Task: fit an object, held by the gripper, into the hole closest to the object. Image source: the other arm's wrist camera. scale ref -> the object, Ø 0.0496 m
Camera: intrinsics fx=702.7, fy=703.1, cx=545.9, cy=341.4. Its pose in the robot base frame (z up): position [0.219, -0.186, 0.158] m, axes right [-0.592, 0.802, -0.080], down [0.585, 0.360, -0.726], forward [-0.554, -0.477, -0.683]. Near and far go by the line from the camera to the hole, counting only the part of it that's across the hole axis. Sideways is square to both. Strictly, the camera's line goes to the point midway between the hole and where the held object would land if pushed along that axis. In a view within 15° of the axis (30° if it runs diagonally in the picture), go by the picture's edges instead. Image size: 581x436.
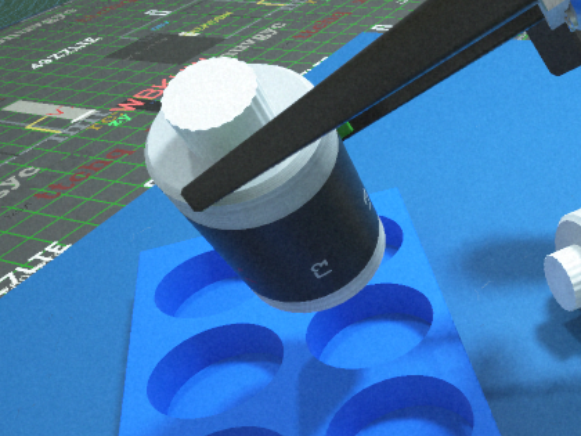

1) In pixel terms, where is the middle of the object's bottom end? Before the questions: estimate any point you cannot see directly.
(317, 253)
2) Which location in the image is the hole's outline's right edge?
(430, 303)
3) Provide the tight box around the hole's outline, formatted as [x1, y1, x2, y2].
[305, 283, 433, 368]
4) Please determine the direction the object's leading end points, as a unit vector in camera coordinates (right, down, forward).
[0.07, 0.43, 0.90]
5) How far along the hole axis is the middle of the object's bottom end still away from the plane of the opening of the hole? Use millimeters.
41.8 mm
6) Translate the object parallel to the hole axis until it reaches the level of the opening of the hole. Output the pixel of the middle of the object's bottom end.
(349, 340)
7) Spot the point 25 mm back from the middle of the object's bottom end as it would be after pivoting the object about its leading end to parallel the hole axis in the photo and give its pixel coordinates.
(293, 190)
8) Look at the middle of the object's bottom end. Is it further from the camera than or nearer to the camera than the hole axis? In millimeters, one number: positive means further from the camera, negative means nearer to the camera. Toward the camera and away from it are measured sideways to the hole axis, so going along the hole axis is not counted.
-6.0
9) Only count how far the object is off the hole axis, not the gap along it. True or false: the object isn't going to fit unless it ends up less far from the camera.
False
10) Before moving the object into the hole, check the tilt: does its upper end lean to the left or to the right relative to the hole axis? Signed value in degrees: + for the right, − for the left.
-8
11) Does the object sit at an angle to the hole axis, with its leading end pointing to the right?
yes
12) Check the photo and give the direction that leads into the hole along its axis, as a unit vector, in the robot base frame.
[0.00, 0.00, -1.00]
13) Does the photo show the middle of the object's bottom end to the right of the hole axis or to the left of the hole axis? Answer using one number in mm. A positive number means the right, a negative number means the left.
-9.6
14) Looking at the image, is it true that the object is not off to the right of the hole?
Yes
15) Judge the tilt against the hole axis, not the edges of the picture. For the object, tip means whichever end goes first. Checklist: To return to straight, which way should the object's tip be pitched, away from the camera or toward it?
The tip should be pitched 20° toward the camera.
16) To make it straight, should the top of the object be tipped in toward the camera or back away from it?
It should be tipped 20 degrees back away from the camera.
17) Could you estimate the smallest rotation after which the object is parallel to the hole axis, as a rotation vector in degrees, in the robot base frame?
[13, -17, 0]
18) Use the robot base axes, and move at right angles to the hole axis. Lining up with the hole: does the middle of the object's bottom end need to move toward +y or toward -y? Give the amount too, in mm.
-y, 0.4 mm
